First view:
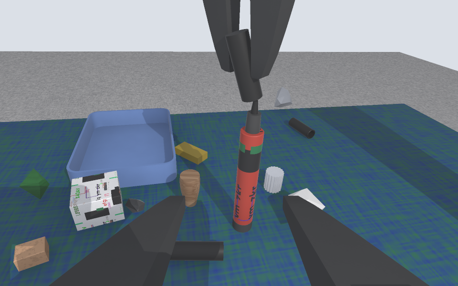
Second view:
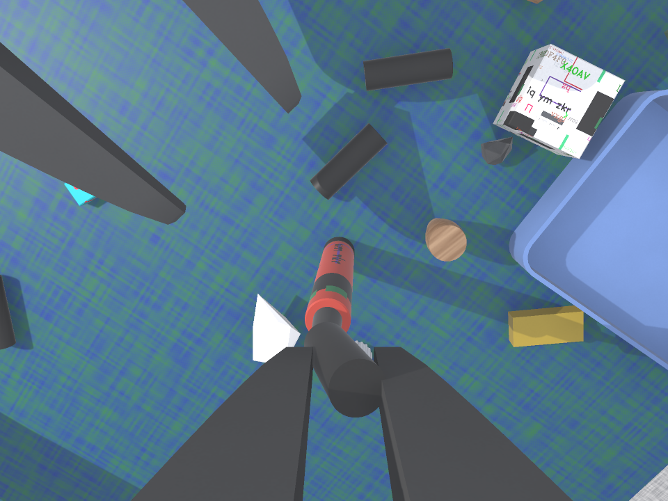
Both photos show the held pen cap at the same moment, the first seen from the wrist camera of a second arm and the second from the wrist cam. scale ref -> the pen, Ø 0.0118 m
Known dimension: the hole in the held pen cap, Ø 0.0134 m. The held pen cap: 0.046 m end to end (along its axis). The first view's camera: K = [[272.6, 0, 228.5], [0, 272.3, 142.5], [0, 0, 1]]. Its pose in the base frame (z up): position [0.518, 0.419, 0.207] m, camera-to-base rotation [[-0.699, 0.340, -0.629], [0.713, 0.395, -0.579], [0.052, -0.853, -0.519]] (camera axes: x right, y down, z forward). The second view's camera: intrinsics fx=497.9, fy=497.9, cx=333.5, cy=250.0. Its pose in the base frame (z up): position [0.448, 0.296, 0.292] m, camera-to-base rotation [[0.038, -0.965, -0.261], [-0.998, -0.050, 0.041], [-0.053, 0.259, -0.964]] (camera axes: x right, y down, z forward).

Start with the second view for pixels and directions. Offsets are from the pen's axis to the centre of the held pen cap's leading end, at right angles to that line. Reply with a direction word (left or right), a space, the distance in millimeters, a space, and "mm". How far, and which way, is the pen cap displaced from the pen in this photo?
right 0.8 mm
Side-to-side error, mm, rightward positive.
0.8 mm
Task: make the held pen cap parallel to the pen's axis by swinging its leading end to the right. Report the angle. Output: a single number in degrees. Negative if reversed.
12
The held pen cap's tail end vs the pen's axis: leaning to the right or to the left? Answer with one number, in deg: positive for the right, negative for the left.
12
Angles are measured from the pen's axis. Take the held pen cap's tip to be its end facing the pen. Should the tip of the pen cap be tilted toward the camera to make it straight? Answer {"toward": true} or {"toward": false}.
{"toward": true}
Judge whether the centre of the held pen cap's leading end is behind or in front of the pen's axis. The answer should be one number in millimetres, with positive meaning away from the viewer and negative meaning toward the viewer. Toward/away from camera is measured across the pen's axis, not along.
-3.2
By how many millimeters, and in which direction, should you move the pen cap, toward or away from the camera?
3.2 mm away from the camera
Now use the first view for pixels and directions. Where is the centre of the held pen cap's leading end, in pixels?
(252, 97)
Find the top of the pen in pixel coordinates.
(255, 100)
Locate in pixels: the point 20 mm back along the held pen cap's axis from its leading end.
(245, 71)
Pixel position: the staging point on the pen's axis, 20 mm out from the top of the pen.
(258, 73)
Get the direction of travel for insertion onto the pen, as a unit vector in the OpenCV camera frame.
[-0.05, 0.85, 0.52]
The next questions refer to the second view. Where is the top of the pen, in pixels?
(323, 348)
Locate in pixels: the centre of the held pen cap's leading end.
(326, 343)
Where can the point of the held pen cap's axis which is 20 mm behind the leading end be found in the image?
(337, 360)
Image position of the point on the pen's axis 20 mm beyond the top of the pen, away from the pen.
(318, 376)
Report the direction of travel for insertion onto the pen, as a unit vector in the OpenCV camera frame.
[0.05, -0.26, 0.96]
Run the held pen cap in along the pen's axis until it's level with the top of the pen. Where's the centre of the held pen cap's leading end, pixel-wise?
(326, 340)
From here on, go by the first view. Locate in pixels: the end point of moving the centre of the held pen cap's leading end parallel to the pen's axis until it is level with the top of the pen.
(251, 101)
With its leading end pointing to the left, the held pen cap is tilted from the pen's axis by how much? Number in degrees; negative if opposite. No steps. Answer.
-18
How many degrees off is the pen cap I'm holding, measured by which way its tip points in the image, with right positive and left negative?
18°
